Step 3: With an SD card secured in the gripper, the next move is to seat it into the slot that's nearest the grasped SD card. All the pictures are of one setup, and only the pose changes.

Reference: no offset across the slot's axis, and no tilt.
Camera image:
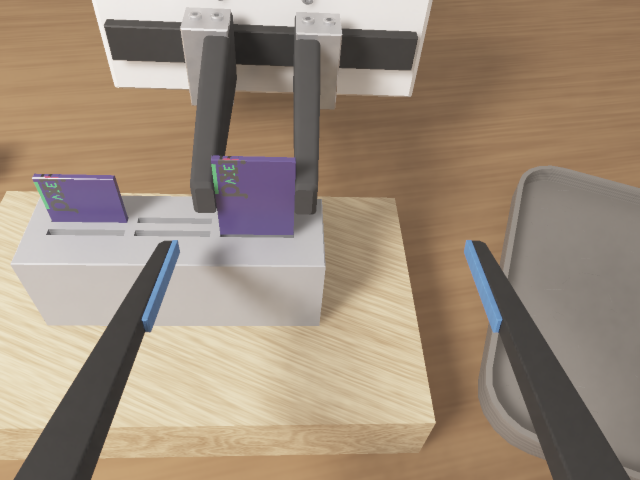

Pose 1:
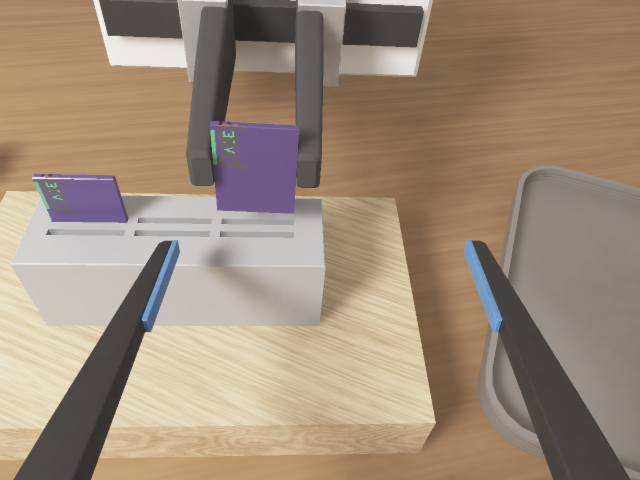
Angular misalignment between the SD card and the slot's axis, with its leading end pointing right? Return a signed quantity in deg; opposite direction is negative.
-1
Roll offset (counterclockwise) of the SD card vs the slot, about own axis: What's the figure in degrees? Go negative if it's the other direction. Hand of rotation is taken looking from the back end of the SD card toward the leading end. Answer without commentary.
-1
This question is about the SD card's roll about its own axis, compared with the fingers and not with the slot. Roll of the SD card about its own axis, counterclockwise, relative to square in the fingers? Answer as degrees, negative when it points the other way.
-1
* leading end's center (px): (256, 210)

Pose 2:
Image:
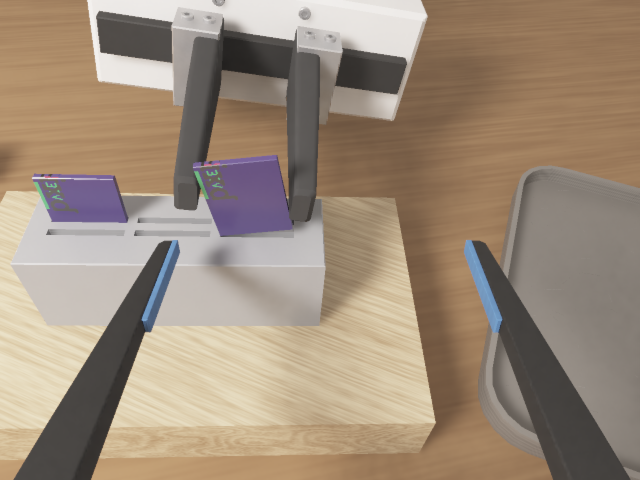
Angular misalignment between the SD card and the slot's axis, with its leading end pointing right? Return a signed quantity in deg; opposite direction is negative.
9
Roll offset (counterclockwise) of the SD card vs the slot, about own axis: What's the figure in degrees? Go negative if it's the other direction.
0
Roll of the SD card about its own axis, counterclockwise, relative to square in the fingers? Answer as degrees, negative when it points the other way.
1
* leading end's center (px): (256, 230)
